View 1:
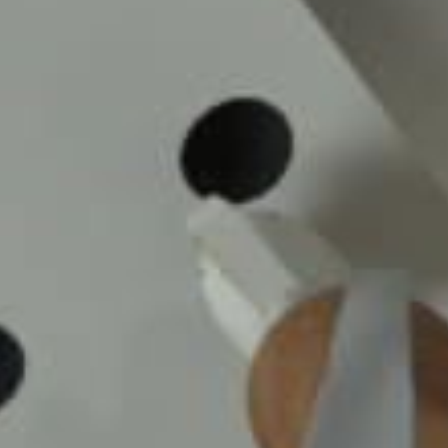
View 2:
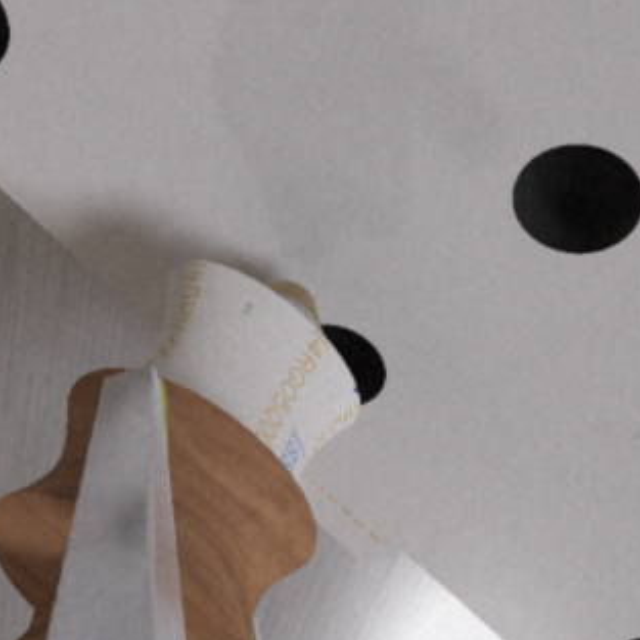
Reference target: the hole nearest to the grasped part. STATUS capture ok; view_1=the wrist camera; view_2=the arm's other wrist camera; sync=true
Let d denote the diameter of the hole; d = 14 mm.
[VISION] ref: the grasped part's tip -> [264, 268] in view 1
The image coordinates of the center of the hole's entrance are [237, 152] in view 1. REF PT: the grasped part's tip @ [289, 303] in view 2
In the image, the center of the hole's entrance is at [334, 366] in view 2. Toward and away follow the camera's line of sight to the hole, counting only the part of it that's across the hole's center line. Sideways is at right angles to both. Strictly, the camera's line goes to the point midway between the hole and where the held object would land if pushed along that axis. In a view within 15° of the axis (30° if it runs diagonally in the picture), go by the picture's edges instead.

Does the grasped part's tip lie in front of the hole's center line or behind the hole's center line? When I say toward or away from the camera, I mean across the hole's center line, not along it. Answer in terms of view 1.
behind
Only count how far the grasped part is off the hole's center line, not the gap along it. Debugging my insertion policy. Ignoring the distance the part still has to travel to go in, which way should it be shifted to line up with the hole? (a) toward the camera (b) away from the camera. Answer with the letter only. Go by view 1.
a
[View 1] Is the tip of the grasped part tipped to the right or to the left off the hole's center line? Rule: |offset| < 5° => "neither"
neither
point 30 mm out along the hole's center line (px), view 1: [329, 271]
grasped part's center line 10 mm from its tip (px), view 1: [294, 307]
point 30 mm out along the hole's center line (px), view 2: [258, 517]
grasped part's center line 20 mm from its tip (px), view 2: [231, 403]
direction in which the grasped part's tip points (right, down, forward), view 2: [0.44, -0.69, 0.57]
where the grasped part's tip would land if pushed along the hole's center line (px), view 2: [300, 282]
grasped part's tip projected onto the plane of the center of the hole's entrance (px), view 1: [252, 250]
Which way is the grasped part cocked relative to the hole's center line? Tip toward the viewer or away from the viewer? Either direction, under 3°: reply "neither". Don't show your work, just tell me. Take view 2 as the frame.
neither
